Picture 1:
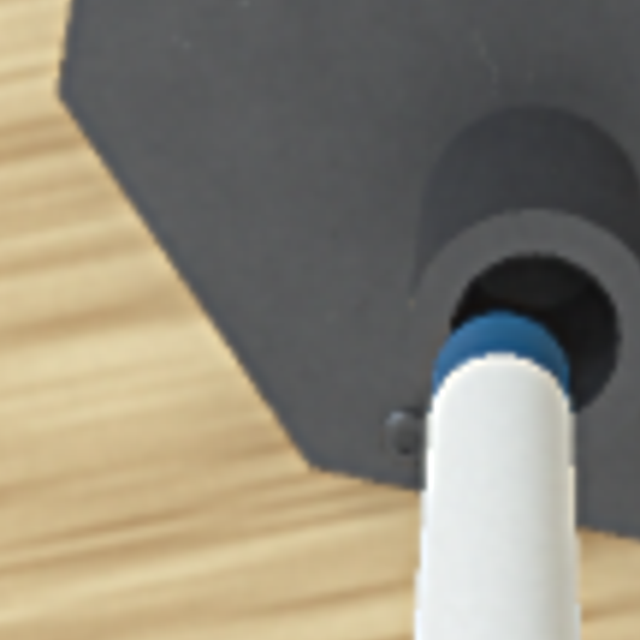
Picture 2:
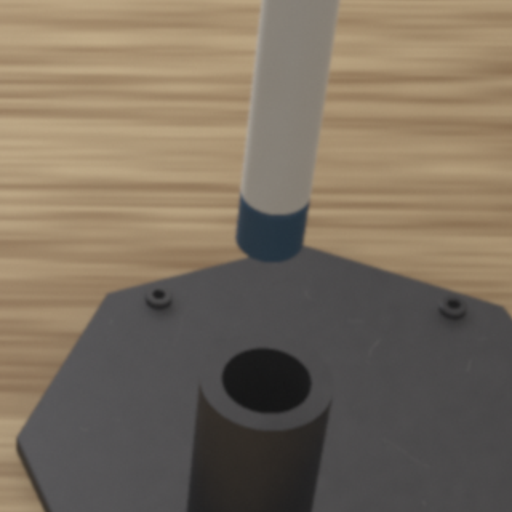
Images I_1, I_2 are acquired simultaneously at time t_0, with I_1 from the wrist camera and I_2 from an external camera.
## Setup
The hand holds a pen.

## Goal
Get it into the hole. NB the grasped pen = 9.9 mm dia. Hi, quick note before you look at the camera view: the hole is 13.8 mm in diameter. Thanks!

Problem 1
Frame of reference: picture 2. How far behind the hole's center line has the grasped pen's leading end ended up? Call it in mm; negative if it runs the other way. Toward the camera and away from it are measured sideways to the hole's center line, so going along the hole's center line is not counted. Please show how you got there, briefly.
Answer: Picture 2: leading end at (268, 243), hole at (266, 380)
Picture 1: leading end at (501, 377), hole at (534, 339)
Let g be the gap along the axis, d the offset away from picture 2's camera, and s the offset to the right in picture 2
s ≈ -2.4 mm
In picture 2 it looks 19.8 mm out along the axis: 0.68 g + 0.73 d = 19.8
In picture 1 it looks 2.7 mm out along the axis: 0.28 g - 0.96 d - 0.02 s = 2.7
Solving: g = 24.4 mm, d = 4.4 mm
Answer: 4.4

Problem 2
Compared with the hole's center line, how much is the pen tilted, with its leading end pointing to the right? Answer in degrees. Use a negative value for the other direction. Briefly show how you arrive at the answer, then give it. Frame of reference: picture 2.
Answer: Leading end at (268, 243)
30 mm back along its center line: (289, 82)
If it were straight, that would be at (290, 80)
The difference has a component of 0.2 px to the right
At about 7.55 px/mm, that's 0.2 / 7.55 = 0.0 mm
Its tail end leans asin(0.0 / 30) = 0° that way
Answer: 0
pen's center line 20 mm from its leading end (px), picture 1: (500, 471)
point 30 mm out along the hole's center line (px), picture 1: (536, 459)
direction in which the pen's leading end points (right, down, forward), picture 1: [0.00, -0.49, 0.87]
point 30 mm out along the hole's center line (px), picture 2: (286, 237)
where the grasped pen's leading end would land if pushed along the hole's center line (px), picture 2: (253, 358)
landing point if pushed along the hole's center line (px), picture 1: (503, 286)
